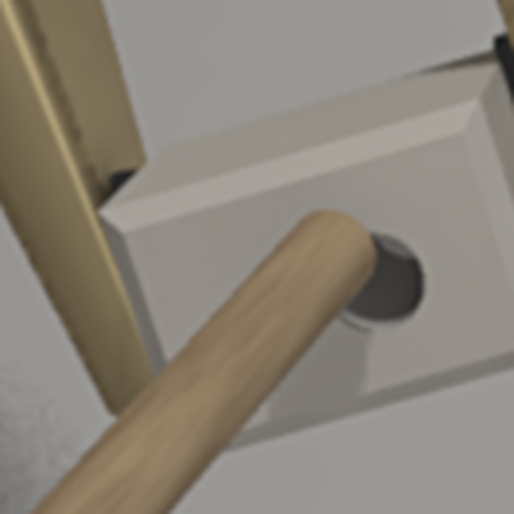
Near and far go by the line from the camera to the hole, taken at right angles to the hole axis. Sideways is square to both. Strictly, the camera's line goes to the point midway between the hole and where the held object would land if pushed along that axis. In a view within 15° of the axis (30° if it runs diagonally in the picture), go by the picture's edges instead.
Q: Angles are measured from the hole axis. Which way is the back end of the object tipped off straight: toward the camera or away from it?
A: The back end is tipped away from the camera.
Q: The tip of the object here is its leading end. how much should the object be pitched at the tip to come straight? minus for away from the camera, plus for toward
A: -16°
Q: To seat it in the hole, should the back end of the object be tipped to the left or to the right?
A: right
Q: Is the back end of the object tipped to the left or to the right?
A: left
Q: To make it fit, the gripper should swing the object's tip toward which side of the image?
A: Left
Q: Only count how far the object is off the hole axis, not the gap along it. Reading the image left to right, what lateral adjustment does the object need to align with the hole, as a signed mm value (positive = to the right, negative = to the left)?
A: +3.0 mm
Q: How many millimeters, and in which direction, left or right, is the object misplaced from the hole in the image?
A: 3.0 mm, left
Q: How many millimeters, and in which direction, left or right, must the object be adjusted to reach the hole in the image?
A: 3.0 mm, right
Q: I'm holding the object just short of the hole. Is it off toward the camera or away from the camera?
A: It's off toward the camera.
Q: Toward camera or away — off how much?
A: 0.7 mm toward the camera.
